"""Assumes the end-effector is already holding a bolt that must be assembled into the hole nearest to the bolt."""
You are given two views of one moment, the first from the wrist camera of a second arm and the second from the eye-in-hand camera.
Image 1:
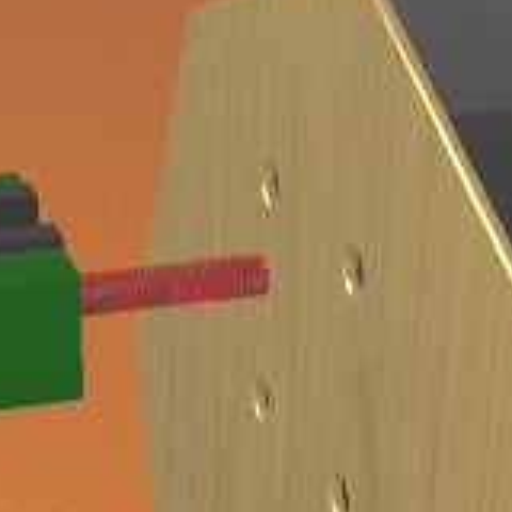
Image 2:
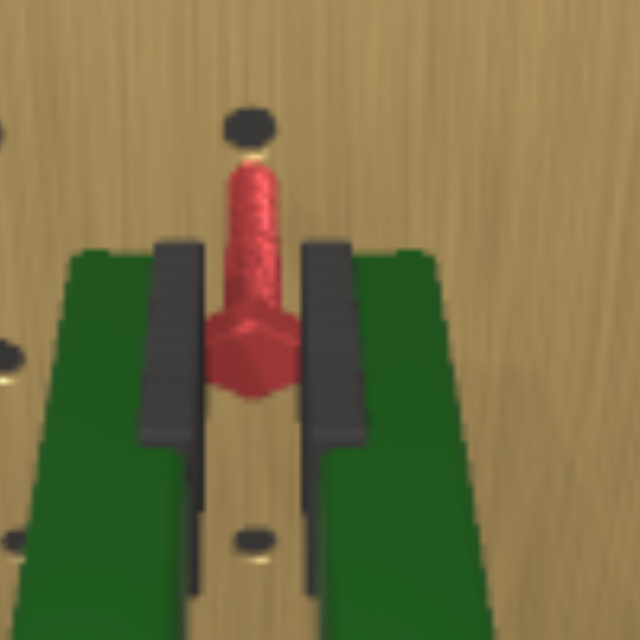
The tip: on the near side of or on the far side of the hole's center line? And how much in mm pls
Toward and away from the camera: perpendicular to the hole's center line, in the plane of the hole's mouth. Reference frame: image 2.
1 mm to the near side

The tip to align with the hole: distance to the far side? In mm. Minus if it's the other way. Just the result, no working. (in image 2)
1

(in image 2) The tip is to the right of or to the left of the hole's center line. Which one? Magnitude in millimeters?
0 mm

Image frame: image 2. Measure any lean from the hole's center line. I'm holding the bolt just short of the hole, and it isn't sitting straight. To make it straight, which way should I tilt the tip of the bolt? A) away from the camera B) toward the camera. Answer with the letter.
A

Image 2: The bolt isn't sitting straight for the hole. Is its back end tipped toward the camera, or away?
Away
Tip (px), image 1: [263, 274]
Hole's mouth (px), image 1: [352, 270]
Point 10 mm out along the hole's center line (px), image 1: [283, 277]
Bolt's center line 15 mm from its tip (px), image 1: [155, 286]
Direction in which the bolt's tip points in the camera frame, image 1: [0.94, -0.14, 0.30]
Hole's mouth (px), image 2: [249, 132]
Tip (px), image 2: [252, 182]
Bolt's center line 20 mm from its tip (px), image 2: [252, 286]
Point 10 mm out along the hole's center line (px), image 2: [252, 174]
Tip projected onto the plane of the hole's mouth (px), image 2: [249, 127]
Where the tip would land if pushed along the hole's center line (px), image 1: [353, 265]
